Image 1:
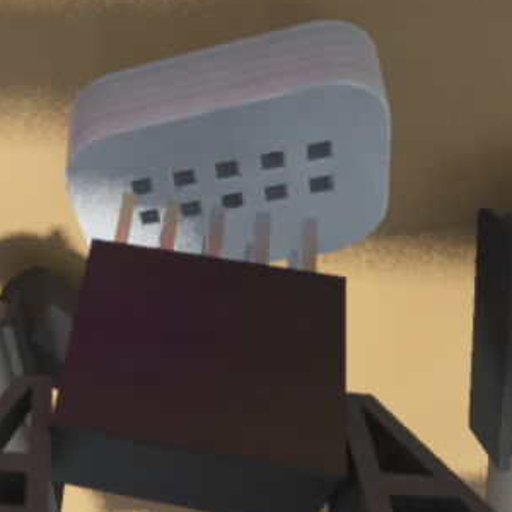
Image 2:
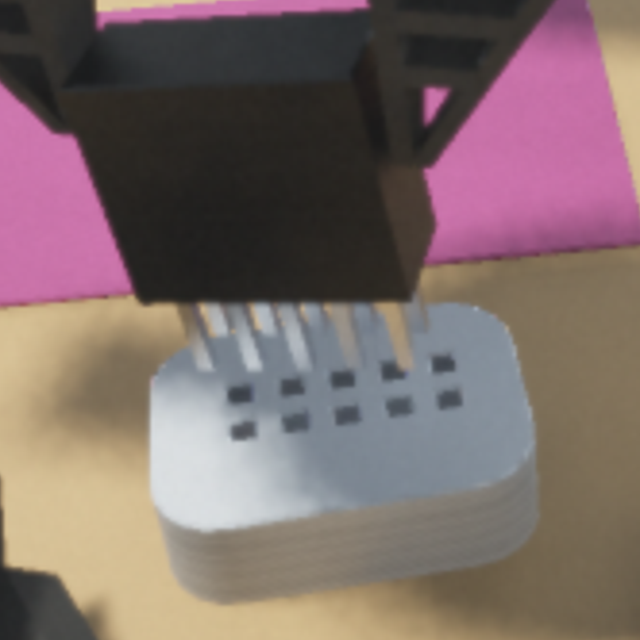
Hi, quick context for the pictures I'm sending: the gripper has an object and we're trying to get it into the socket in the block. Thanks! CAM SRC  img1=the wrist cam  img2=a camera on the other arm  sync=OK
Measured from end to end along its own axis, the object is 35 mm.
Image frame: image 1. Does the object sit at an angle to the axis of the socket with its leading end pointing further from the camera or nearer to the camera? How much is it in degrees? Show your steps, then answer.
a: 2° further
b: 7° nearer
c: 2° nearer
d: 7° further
If it were straight, the object would be seen about 45° from end-on
It's seen about 43° from end-on
Its back end leans 45 - 43 = 2° nearer to the camera, so its leading end points further from the camera
=> a

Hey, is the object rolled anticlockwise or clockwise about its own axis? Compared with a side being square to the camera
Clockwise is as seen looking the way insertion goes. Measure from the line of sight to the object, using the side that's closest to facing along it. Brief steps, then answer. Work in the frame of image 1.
Across its leading end, its midline runs from (120, 212) to (308, 240)
Square to the camera, that would run from (119, 221) to (311, 232)
So it's rolled about 7° clockwise
=> Clockwise

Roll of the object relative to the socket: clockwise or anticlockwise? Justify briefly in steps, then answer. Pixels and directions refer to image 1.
Across its leading end, its midline runs from (120, 212) to (308, 240)
Matched to the socket, that would run from (122, 236) to (313, 216)
So it's rolled about 20° clockwise
=> Clockwise

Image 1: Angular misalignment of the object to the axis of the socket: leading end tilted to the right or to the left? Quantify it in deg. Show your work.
Leading end at (213, 226)
30 mm back along its center line: (187, 441)
If it were straight, that would be at (224, 447)
The difference has a component of 35.9 px to the left
At about 10.51 px/mm, that's 35.9 / 10.51 = 3.4 mm
Its back end leans asin(3.4 / 30) = 7° that way, so its leading end points to the right
=> 7° right
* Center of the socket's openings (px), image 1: (229, 187)
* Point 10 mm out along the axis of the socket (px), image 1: (233, 248)
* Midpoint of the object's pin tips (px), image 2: (314, 347)
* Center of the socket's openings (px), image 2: (344, 395)
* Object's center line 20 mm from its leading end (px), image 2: (263, 182)
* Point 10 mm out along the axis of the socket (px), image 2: (332, 320)
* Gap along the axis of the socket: 6.5 mm
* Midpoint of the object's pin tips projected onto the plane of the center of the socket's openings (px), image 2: (322, 394)
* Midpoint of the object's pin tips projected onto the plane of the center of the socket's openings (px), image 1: (211, 188)

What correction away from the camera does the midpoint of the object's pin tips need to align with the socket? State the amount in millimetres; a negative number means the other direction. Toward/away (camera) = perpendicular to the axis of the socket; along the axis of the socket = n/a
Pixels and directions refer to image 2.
-0.6

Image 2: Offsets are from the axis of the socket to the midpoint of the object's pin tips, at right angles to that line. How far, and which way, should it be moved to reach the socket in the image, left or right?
2.1 mm right

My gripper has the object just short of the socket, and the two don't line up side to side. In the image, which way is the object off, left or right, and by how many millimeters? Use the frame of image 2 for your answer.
Left, 2.1 mm
